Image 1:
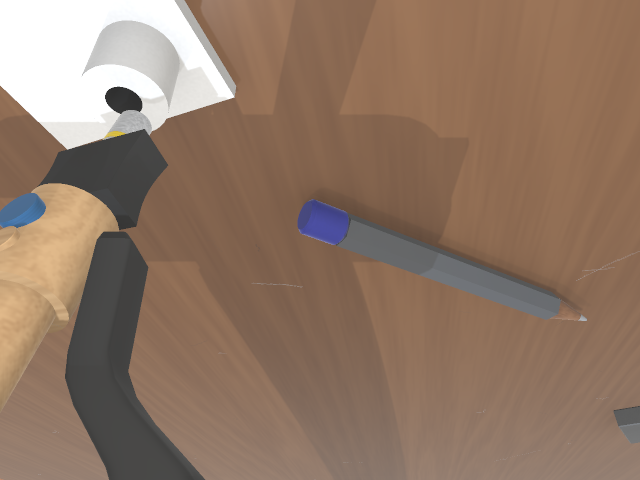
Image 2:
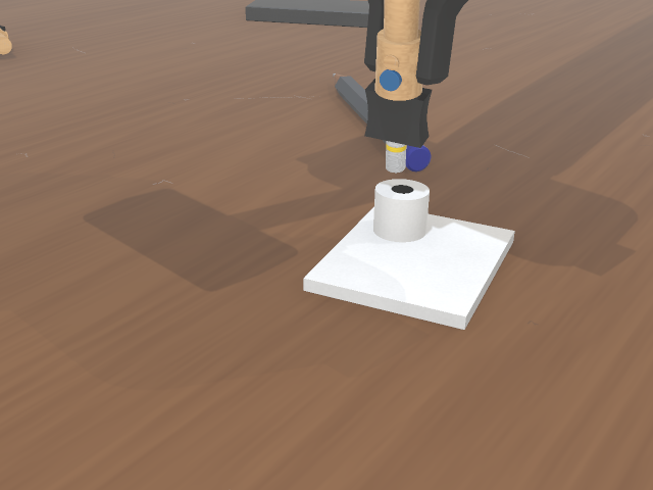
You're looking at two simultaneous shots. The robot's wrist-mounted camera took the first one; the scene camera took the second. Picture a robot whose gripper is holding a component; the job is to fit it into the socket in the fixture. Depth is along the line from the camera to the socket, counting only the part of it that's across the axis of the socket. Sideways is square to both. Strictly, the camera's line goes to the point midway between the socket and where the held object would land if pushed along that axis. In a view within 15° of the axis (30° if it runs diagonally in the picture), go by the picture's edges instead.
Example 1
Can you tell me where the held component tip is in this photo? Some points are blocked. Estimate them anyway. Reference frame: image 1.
(136, 123)
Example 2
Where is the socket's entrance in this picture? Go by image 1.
(124, 101)
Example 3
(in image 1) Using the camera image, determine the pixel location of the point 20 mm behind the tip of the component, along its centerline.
(91, 192)
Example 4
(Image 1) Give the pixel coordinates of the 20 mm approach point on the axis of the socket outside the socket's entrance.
(97, 178)
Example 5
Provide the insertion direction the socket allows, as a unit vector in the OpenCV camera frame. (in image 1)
[0.00, -0.81, 0.59]
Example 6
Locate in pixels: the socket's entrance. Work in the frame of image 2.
(402, 189)
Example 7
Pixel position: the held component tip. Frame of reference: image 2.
(395, 167)
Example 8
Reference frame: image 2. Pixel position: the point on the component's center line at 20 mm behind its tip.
(397, 109)
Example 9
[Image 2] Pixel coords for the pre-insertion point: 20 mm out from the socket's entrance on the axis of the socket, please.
(406, 126)
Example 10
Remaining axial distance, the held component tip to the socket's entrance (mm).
6.0 mm
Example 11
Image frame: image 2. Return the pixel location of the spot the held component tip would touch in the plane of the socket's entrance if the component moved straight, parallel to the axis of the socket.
(394, 185)
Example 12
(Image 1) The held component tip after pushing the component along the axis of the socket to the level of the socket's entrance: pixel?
(142, 102)
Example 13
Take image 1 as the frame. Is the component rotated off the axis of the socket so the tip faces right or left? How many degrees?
10 deg right
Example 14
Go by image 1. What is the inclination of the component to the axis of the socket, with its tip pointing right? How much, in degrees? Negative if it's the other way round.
10
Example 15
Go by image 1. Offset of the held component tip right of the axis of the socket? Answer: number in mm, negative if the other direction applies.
3.2
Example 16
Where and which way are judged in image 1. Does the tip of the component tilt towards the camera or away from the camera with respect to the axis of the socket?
Away
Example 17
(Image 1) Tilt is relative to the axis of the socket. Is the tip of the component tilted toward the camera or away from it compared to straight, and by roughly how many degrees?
Away from the camera, 5°
